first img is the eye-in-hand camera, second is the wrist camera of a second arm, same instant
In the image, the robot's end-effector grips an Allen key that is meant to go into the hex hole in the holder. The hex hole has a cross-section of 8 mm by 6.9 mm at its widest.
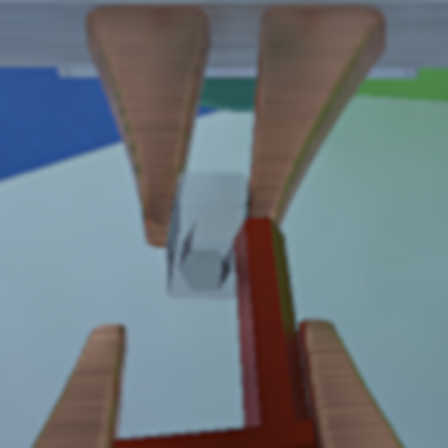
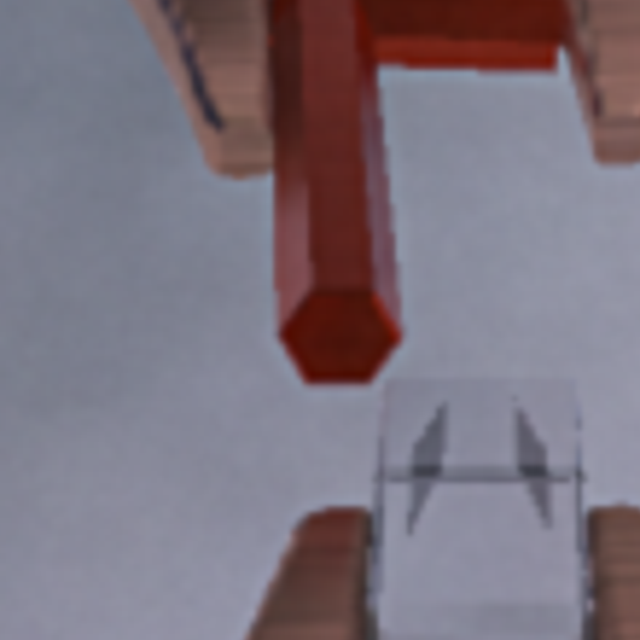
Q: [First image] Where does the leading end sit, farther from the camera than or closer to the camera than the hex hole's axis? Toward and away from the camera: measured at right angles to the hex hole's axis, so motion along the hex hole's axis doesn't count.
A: closer
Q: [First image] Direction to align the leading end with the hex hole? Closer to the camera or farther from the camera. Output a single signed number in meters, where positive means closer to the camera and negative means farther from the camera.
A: -0.0073
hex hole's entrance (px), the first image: (205, 270)
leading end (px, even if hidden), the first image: (258, 235)
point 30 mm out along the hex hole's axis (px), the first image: (189, 389)
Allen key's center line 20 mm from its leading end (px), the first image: (265, 309)
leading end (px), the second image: (340, 341)
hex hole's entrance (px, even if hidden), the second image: (479, 451)
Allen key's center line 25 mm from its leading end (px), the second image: (330, 158)
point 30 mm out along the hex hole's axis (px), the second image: (478, 220)
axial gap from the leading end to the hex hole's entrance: 0.0014 m
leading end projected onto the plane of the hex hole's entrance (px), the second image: (339, 352)
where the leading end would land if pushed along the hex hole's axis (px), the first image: (259, 231)
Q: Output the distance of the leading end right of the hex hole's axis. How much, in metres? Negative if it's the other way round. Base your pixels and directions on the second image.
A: -0.0083
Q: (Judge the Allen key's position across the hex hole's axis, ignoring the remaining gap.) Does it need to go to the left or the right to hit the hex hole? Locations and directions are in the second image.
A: right
